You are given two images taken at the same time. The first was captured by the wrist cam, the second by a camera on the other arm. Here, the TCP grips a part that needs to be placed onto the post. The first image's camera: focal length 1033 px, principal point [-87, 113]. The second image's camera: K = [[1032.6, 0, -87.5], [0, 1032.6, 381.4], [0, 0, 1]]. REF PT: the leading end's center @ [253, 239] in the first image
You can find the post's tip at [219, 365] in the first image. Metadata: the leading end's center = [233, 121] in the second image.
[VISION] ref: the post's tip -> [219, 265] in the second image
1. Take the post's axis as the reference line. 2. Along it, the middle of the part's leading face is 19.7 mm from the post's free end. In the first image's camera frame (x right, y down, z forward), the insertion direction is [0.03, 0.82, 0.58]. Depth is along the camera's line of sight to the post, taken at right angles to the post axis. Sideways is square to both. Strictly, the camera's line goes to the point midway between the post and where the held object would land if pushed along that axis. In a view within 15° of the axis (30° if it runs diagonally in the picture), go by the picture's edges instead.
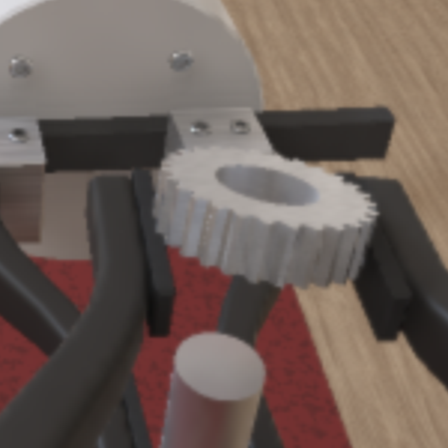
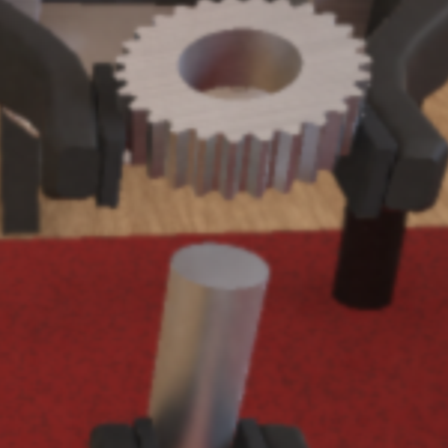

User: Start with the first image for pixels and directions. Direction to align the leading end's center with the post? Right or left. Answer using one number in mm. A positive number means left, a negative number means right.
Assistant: 0.9
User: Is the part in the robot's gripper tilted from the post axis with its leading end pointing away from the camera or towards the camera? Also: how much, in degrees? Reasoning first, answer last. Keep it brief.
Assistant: Leading end at [253, 239]
10 mm back along its center line: [271, 165]
If it were straight, that would be at [266, 177]
The difference has a component of 15.3 px away from the camera
At about 4.91 px/mm, that's 15.3 / 4.91 = 3.1 mm
Its back end leans asin(3.1 / 10) = 18° that way, so its leading end points towards the camera
Final answer: 18° towards
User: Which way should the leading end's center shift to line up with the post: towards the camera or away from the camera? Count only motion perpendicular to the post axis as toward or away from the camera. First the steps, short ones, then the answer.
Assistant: The first image: leading end at [253, 239], post at [219, 365]
The second image: leading end at [233, 121], post at [219, 265]
Let g be the gap along the axis, d the offset away from the first image's camera, and s the offset to the right in the first image
s ≈ 0.9 mm
In the first image it looks 16.3 mm out along the axis: 0.68 g + 0.73 d = 16.3
In the second image it looks 15.8 mm out along the axis: 0.89 g - 0.45 d + 0.05 s = 15.8
Solving: g = 19.7 mm, d = 4.0 mm
Final answer: towards
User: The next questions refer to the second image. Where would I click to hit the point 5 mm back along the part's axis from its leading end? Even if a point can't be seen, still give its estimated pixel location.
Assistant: [237, 83]
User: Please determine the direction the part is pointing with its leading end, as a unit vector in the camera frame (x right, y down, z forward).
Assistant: [0.16, 0.62, 0.77]
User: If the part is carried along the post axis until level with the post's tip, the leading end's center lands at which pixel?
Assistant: [205, 278]
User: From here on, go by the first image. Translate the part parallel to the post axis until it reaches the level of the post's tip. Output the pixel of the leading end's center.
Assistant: [230, 346]
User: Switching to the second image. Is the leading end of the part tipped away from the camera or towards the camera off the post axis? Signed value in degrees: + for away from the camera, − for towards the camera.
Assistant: 18
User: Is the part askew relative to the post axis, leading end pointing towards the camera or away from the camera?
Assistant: away
